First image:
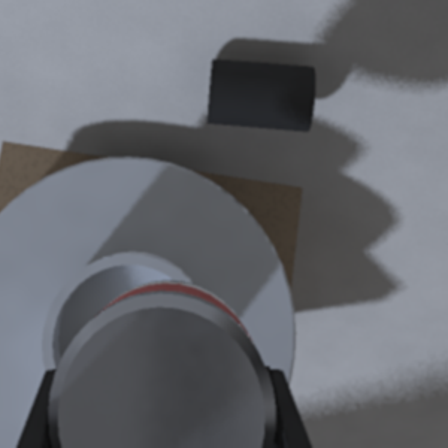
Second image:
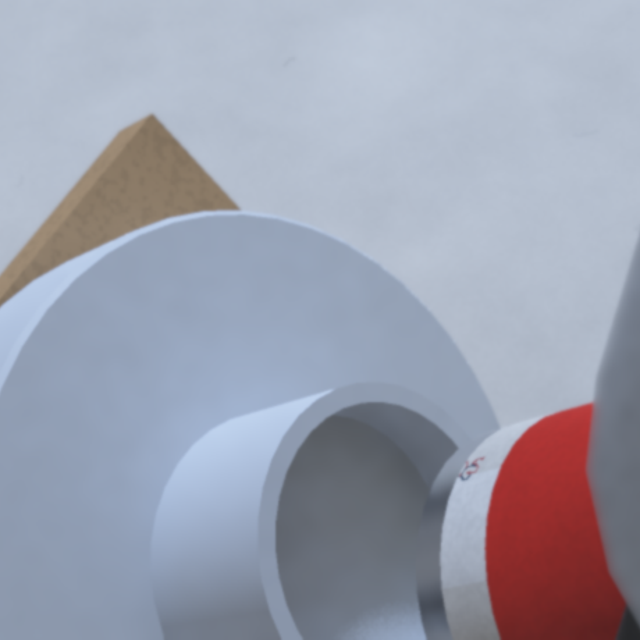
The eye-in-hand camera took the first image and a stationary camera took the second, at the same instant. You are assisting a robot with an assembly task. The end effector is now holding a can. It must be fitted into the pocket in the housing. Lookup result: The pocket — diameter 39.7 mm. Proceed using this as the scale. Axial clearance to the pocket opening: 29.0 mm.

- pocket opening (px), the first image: (128, 342)
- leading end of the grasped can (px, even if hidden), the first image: (168, 368)
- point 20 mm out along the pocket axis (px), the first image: (123, 355)
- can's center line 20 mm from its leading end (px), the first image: (165, 388)
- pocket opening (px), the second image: (393, 548)
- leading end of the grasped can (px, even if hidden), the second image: (522, 592)
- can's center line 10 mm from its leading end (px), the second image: (587, 580)
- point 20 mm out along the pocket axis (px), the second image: (499, 529)
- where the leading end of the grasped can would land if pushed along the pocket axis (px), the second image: (361, 614)
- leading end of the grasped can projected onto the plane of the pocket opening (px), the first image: (168, 347)
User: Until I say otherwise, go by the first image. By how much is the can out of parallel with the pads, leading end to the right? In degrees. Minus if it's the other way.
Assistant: 2
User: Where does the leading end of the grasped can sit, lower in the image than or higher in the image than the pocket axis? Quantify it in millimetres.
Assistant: 1 mm lower
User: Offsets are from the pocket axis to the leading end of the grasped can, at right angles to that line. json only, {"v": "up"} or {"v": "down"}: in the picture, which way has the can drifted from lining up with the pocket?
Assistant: {"v": "down"}
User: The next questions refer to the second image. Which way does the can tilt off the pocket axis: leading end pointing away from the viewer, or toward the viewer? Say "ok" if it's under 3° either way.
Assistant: ok
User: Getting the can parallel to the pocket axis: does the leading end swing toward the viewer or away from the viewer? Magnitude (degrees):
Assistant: 1° away
